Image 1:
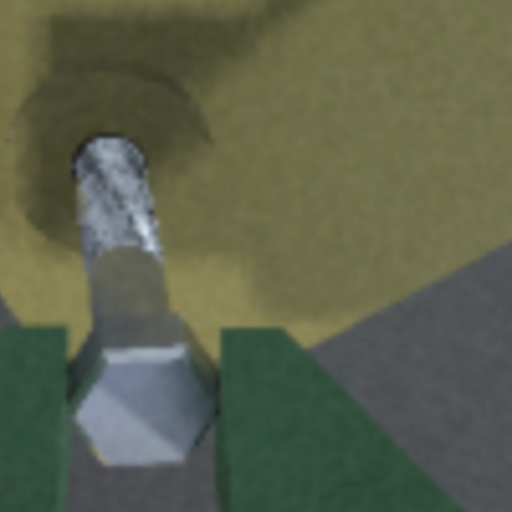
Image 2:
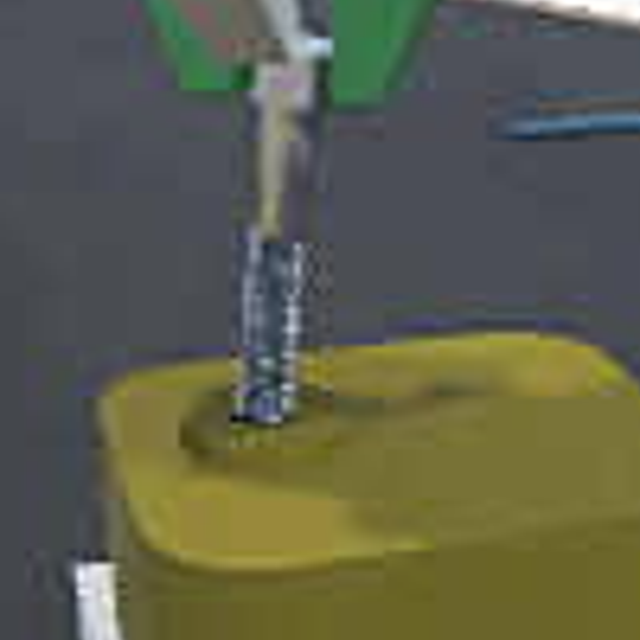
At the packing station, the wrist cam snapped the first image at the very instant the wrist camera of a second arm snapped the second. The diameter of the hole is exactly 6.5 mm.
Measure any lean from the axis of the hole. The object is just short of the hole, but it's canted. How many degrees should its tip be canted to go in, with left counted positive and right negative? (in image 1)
-5°
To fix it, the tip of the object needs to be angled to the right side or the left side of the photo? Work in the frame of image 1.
It needs to be angled to the right side.
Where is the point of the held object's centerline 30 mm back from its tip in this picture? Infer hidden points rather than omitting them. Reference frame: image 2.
[290, 129]
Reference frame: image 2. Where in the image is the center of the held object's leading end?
[264, 409]
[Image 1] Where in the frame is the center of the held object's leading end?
[109, 167]
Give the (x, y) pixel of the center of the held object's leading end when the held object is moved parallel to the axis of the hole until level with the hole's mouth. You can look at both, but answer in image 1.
[109, 165]
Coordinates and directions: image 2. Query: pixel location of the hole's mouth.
[263, 413]
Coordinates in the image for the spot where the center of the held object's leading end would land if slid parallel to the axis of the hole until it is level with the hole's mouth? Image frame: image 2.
[264, 412]
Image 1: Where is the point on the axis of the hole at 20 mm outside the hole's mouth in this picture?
[100, 280]
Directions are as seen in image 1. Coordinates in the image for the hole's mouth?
[108, 166]
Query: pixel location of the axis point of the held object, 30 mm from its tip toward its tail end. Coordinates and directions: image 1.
[136, 347]
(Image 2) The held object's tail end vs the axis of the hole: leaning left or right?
right
